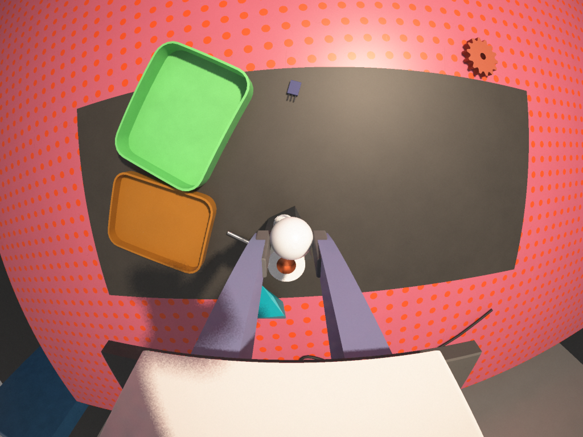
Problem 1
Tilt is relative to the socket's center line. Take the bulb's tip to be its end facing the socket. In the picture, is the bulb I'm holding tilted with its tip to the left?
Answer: Yes
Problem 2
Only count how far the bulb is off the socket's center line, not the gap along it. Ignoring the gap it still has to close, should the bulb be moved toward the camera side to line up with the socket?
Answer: No
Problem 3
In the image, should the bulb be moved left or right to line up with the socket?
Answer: Right
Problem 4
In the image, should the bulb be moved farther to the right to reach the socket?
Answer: Yes
